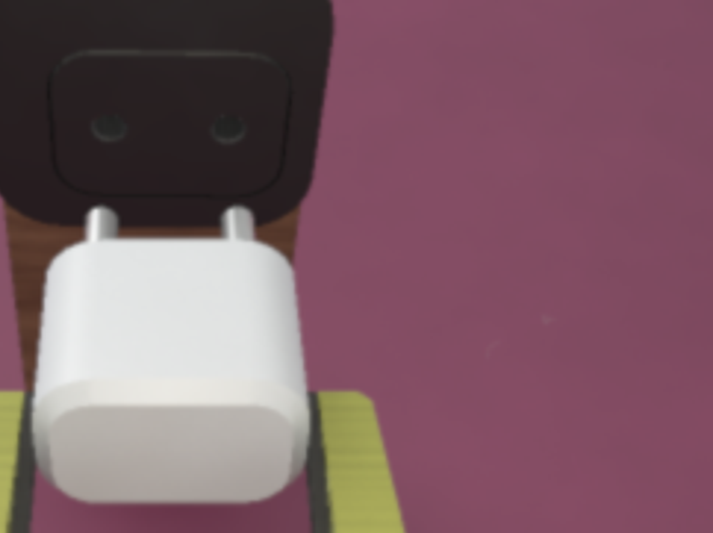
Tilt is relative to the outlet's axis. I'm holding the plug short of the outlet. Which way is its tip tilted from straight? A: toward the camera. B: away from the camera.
B
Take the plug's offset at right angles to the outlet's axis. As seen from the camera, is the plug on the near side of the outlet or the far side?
near
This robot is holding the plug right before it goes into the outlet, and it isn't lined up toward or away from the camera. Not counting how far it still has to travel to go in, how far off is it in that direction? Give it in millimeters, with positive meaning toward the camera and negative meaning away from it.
+7.4 mm
